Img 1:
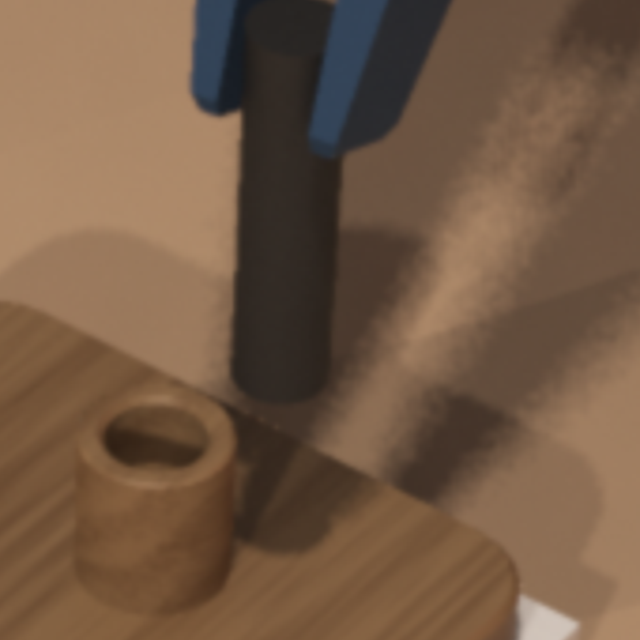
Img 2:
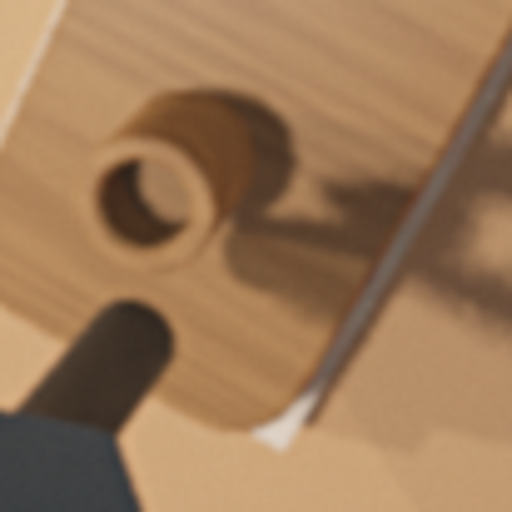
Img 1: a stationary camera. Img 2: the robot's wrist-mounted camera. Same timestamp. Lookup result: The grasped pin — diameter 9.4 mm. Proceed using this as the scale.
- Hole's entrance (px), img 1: (156, 432)
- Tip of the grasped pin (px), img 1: (280, 372)
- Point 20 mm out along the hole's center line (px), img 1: (160, 265)
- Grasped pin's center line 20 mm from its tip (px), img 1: (288, 202)
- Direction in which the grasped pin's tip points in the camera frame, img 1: [-0.02, 0.72, 0.69]
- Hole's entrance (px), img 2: (143, 206)
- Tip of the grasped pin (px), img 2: (133, 339)
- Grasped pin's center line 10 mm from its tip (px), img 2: (99, 383)
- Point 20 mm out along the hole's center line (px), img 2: (76, 282)
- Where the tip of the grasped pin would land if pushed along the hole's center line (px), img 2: (157, 306)
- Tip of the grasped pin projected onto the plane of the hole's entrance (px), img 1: (276, 440)
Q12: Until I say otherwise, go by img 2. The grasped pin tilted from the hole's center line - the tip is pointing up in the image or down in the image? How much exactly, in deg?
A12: 0 deg
